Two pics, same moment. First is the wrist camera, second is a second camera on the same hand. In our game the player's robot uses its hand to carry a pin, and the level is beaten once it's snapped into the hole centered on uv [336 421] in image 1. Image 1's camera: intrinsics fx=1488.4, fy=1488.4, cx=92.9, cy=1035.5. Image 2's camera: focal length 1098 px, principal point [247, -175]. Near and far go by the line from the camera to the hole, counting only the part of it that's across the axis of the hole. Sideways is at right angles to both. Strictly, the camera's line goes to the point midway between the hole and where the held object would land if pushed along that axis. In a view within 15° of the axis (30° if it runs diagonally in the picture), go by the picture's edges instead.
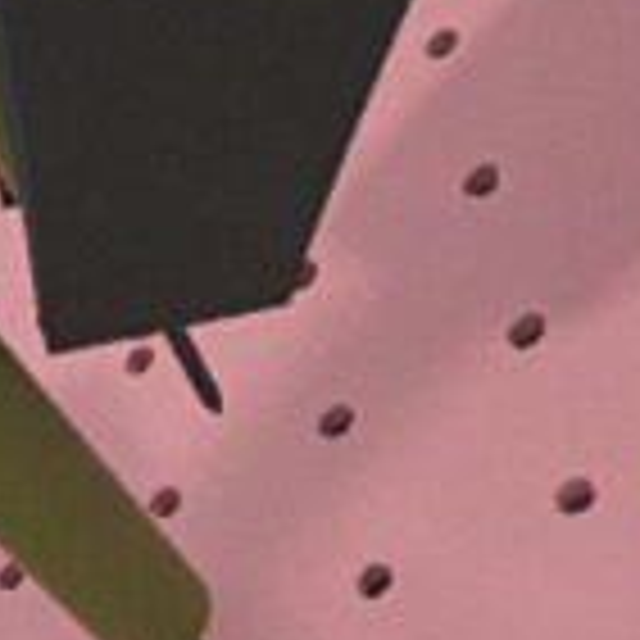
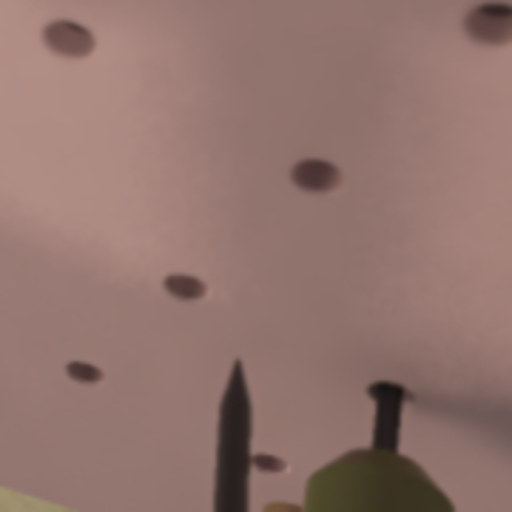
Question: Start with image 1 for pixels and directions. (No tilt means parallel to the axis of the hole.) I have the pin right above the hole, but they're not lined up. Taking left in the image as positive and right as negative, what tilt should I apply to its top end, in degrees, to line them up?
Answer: 4°

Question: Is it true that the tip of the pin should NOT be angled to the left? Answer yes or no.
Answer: yes

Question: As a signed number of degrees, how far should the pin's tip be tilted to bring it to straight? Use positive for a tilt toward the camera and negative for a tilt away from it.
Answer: +8°

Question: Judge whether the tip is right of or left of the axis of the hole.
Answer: Left
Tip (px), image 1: [220, 415]
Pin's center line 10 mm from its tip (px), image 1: [185, 350]
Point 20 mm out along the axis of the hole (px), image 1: [251, 273]
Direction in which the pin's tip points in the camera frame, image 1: [0.37, 0.15, 0.92]
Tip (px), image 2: [238, 360]
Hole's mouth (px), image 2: [317, 178]
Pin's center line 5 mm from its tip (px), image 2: [233, 445]
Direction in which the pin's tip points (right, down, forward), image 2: [0.04, -0.57, 0.82]
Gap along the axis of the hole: 8.3 mm
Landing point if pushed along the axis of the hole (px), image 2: [263, 239]
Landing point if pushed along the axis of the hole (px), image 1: [256, 467]

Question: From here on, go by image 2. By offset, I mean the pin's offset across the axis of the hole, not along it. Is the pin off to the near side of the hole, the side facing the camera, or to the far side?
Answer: far

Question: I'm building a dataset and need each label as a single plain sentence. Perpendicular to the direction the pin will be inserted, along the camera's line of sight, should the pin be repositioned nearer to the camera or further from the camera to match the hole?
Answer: It should be repositioned nearer to the camera.
